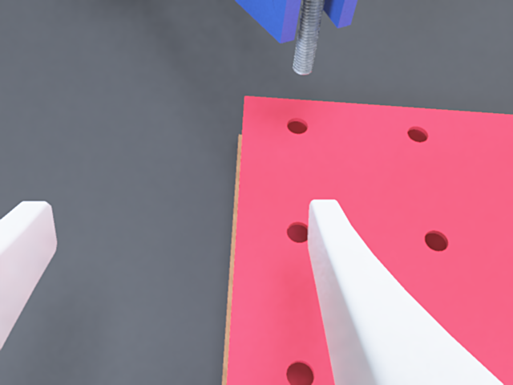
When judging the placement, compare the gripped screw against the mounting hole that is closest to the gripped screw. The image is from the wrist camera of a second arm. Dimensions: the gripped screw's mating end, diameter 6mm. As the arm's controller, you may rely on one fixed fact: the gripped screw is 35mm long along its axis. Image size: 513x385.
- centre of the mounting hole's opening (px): [297, 126]
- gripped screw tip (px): [302, 68]
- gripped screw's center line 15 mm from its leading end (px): [309, 27]
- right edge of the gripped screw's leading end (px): [312, 70]
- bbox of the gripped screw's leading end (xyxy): [293, 62, 312, 75]
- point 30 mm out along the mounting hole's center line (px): [310, 60]
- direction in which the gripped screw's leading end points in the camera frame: [-0.05, 0.58, 0.81]
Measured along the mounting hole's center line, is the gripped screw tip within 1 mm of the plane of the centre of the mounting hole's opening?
no
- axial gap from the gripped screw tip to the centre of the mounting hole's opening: 28 mm
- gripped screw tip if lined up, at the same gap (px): [309, 65]
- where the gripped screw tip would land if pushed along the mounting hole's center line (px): [291, 129]
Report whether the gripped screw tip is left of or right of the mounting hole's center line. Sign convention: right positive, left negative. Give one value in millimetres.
-2
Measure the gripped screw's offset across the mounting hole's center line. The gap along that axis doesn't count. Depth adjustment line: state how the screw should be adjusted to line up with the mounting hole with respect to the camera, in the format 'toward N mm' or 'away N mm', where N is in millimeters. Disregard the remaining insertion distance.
away 2 mm
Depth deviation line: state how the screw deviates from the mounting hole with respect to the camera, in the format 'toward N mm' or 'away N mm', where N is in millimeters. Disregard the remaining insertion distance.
toward 2 mm
